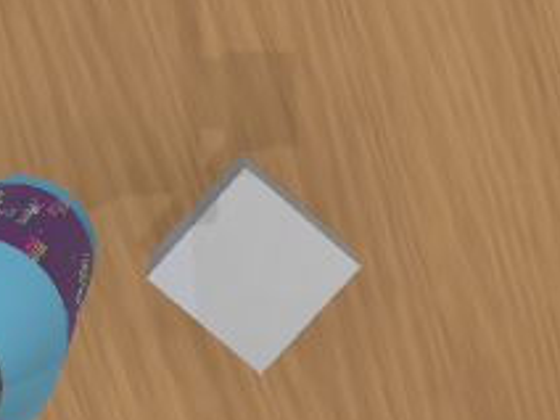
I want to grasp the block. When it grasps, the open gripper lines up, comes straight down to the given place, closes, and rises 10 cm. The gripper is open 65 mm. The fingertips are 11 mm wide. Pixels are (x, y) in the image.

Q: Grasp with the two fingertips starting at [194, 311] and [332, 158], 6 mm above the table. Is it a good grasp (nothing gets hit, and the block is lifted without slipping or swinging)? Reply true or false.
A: true
